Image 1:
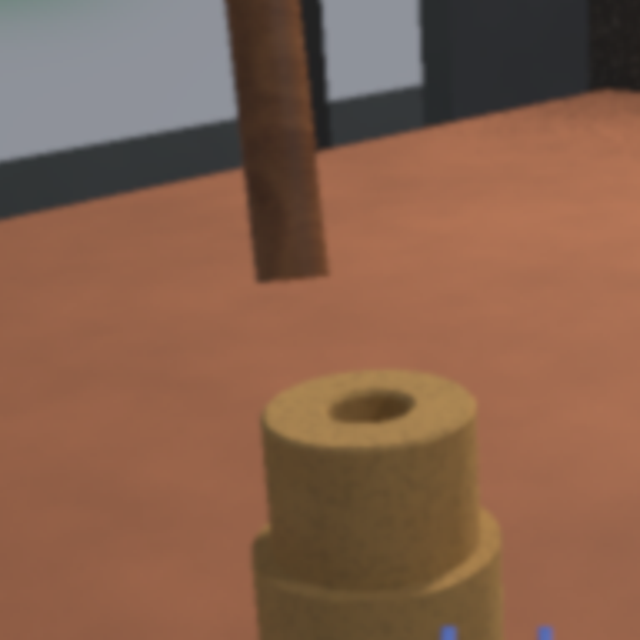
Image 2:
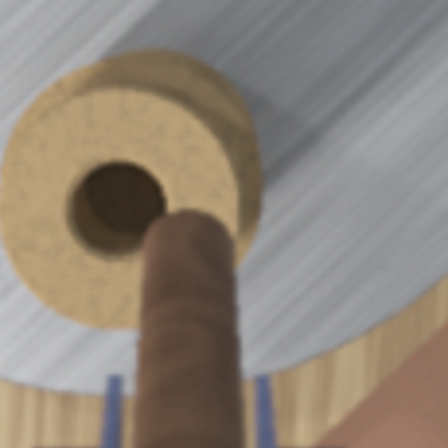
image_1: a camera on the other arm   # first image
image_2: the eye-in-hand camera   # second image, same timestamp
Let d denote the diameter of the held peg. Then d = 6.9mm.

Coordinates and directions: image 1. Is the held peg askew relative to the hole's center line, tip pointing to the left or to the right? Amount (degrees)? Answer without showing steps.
Right, 3°

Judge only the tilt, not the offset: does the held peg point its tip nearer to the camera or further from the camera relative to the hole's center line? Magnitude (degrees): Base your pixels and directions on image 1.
Nearer, 18°

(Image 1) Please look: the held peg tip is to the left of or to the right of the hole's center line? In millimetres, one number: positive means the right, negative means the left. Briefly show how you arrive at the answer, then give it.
Tip at [293, 279], hole at [368, 405]
Gap along the axis ≈ 12.9 mm
Pushed straight in, it lands at [302, 406]
Its miss has a component of 65.7 px to the left
Scale that way ≈ 10.39 px/mm
Offset = 65.7 / 10.39 = 6.3 mm
Answer: -6.3

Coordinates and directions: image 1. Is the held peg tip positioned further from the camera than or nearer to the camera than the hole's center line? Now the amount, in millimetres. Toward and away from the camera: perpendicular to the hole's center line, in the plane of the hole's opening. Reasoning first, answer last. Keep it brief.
Tip at [293, 279], hole at [368, 405]
Gap along the axis ≈ 12.9 mm
Pushed straight in, it lands at [302, 406]
Its miss has a component of 4.2 px further from the camera
Scale that way ≈ 3.76 px/mm
Offset = 4.2 / 3.76 = 1.1 mm
Answer: Further, 1.1 mm
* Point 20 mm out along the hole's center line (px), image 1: [356, 204]
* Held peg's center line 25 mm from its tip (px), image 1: [263, 15]
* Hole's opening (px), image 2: [119, 208]
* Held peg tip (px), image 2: [189, 250]
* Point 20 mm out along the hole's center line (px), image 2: [97, 245]
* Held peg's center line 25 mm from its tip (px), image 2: [189, 440]
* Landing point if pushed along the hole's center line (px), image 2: [193, 226]
